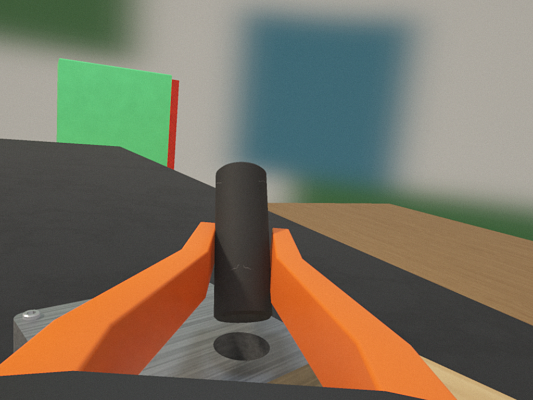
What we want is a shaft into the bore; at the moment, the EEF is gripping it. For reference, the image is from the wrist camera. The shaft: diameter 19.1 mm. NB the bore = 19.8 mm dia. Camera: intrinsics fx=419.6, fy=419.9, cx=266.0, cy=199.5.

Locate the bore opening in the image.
(241, 345)

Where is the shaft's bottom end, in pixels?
(243, 318)

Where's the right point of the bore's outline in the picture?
(269, 347)

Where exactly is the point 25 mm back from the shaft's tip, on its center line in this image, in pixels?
(242, 245)

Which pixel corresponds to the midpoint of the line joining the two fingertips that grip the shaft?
(243, 245)

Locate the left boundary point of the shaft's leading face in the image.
(216, 319)

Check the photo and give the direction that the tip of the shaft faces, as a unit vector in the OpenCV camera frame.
[0.04, 0.91, -0.42]

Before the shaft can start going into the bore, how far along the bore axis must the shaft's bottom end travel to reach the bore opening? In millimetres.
13.7 mm

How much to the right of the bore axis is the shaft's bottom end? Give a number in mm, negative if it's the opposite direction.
-0.3

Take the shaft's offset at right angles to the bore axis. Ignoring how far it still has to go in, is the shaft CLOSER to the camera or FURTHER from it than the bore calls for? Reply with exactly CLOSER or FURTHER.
CLOSER

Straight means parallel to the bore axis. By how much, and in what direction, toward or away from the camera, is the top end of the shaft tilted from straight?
34° away from the camera

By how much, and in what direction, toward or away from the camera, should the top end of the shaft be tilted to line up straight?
34° toward the camera

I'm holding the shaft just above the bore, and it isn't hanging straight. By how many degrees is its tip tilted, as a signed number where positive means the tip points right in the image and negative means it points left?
6°
